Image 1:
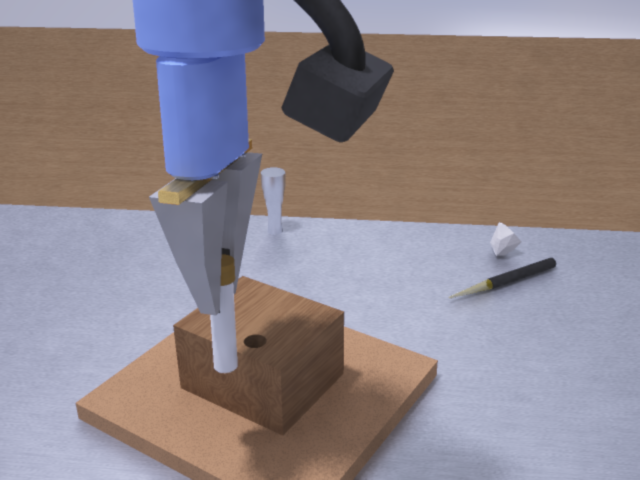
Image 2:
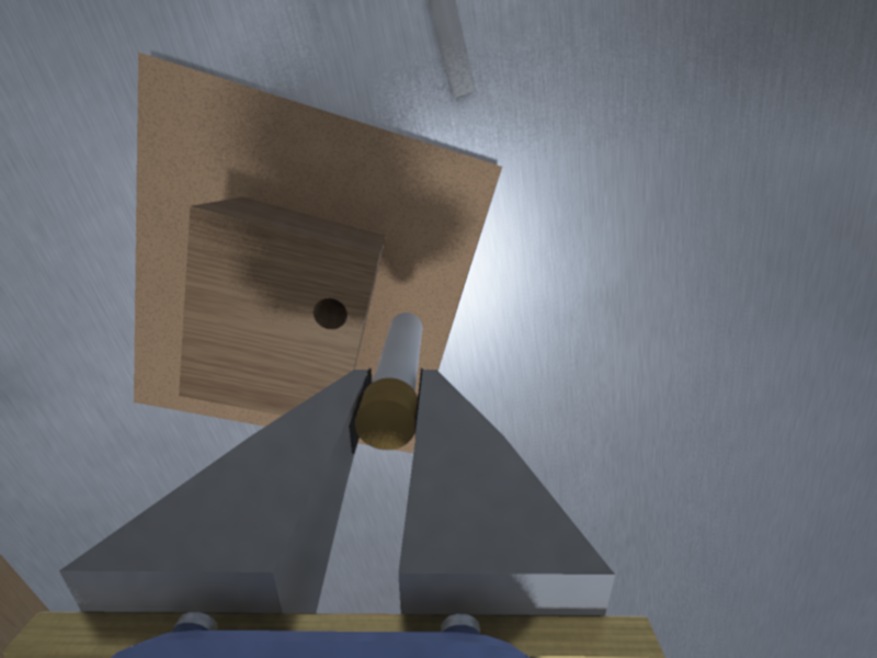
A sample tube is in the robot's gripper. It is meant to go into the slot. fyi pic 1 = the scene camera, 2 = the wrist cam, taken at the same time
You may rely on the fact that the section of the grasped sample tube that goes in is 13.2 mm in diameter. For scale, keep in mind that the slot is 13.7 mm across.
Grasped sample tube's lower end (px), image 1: (226, 367)
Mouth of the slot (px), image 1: (255, 341)
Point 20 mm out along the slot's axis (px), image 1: (253, 313)
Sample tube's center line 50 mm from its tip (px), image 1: (221, 288)
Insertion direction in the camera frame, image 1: [0.01, 0.88, 0.48]
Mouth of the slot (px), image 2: (330, 314)
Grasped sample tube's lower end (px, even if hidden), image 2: (406, 326)
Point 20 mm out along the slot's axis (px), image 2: (320, 332)
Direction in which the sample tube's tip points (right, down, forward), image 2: [0.01, -0.39, 0.92]
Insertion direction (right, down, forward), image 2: [-0.07, -0.37, 0.93]
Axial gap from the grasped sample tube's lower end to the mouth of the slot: 2.4 mm
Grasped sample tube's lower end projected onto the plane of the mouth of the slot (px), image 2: (406, 324)
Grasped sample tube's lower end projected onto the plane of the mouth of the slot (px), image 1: (226, 370)

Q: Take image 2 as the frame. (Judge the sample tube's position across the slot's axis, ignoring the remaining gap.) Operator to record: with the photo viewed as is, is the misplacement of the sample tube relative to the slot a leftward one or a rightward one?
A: Rightward

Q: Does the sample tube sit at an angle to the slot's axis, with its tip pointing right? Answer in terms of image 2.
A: Yes

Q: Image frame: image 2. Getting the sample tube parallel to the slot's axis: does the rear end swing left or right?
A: Right

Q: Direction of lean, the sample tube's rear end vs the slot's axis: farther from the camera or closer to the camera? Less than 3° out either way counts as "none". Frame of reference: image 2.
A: none

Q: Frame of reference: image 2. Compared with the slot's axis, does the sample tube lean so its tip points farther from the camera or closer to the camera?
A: Closer
